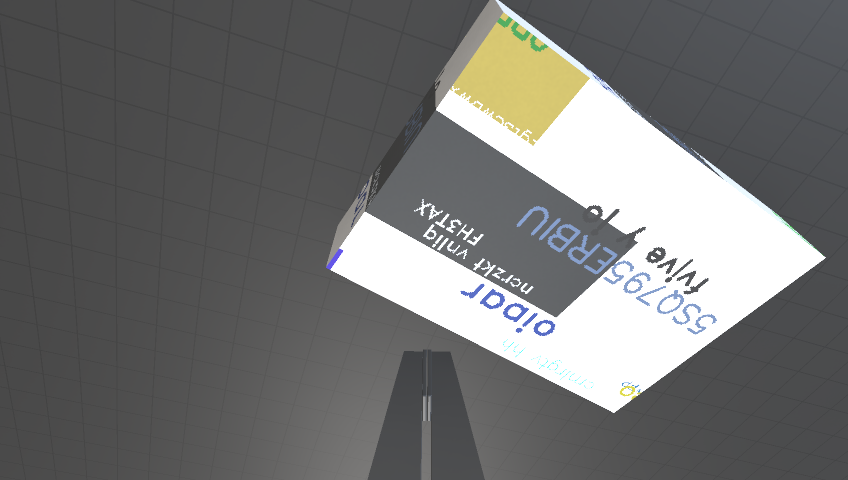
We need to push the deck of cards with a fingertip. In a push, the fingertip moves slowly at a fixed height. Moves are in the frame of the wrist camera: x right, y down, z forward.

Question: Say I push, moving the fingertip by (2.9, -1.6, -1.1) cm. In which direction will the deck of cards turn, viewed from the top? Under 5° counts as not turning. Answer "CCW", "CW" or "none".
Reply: CCW

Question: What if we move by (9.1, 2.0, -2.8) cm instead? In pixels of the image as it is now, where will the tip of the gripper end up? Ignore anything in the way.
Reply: (818, 475)
